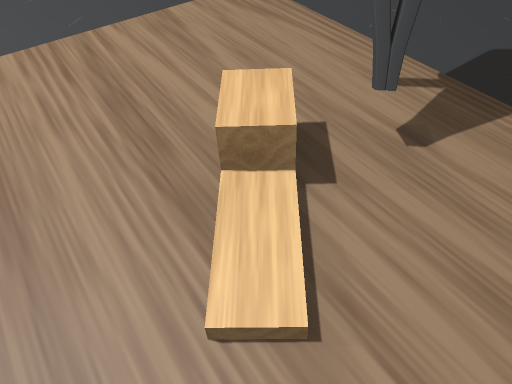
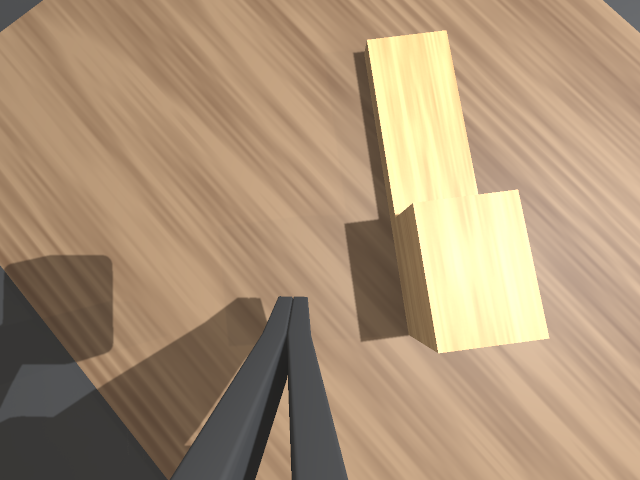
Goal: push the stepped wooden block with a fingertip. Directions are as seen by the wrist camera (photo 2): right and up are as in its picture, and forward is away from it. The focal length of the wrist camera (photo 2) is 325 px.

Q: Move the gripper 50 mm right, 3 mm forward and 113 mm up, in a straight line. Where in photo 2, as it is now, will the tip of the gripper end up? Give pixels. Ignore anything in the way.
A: (423, 21)

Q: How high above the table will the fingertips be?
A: 45 mm

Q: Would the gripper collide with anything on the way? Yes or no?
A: No

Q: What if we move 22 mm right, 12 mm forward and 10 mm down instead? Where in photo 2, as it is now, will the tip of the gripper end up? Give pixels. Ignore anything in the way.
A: (349, 335)

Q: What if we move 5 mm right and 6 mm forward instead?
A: (306, 314)
